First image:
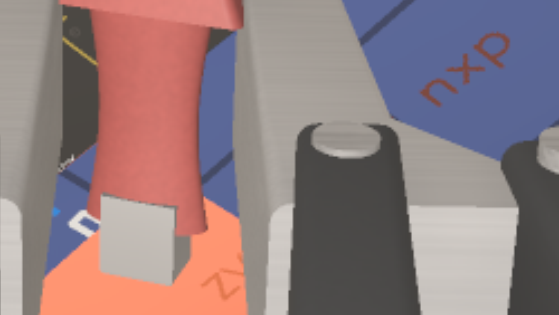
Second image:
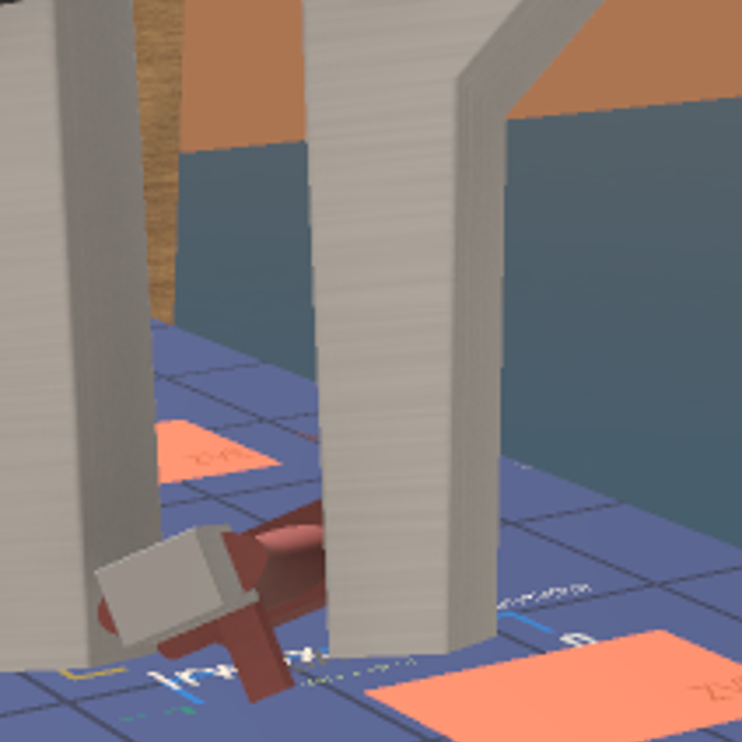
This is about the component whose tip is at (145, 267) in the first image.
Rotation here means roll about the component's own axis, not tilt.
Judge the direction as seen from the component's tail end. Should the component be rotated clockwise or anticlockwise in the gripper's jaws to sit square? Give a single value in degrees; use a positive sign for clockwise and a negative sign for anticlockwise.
-20

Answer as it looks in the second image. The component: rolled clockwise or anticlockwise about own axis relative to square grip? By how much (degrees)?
Anticlockwise, 20°

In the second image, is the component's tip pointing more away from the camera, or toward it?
Toward

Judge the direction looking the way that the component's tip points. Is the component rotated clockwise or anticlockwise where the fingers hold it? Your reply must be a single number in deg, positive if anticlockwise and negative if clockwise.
-20
